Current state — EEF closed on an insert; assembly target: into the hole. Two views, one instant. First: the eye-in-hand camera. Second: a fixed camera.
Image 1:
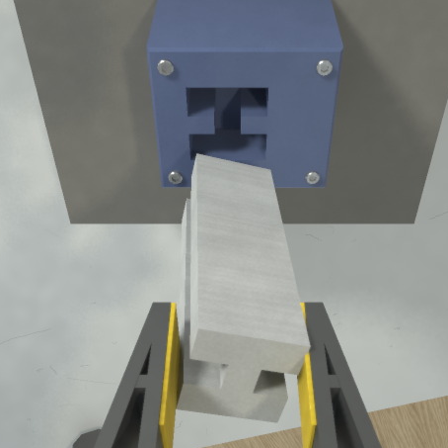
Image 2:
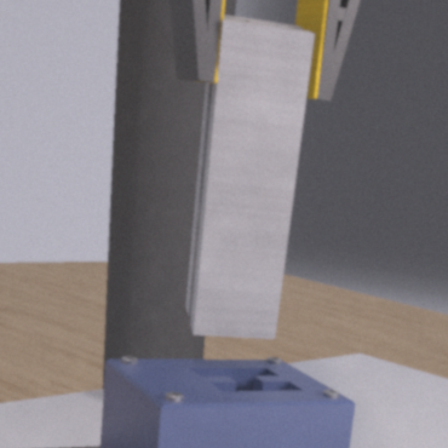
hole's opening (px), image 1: x=227, y=125
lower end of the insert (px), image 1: x=225, y=195
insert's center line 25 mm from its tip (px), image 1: x=228, y=233
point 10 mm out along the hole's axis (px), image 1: x=227, y=141
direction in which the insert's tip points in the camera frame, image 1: [-0.06, -0.64, 0.77]
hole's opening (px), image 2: x=245, y=379
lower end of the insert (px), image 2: x=229, y=322
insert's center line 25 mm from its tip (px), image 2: x=237, y=246
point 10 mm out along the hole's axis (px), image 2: x=249, y=347
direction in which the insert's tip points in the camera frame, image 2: [-0.16, 0.91, 0.39]
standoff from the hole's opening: 13.6 mm
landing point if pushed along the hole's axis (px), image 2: x=225, y=363
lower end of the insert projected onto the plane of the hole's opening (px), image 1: x=225, y=173
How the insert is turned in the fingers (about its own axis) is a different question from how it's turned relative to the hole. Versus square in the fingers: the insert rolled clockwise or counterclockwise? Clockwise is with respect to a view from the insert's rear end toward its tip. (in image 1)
clockwise
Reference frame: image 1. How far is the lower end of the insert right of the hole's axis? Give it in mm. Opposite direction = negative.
-0.3
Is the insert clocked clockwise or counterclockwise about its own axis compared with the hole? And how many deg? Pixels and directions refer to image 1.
15 deg clockwise
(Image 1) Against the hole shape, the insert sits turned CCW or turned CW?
CW
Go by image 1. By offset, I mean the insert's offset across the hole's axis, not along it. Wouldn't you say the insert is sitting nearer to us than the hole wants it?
No
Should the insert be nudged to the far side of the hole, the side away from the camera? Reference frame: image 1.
No
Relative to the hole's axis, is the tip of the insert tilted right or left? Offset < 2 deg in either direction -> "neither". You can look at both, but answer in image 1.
left
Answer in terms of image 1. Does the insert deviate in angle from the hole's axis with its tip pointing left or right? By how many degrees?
3 deg left
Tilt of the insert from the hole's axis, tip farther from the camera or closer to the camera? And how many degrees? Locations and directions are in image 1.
9 deg farther
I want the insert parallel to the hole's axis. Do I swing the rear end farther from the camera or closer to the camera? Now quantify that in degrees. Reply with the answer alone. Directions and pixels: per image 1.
9 deg farther
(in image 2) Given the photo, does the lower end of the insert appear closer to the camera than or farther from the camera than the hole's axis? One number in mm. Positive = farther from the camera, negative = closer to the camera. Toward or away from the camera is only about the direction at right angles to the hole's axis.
17.2
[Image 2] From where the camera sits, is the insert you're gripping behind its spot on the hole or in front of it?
Behind
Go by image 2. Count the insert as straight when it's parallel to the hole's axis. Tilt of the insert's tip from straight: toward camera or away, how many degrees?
Away, 9°
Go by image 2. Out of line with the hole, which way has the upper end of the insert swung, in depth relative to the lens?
Toward the lens
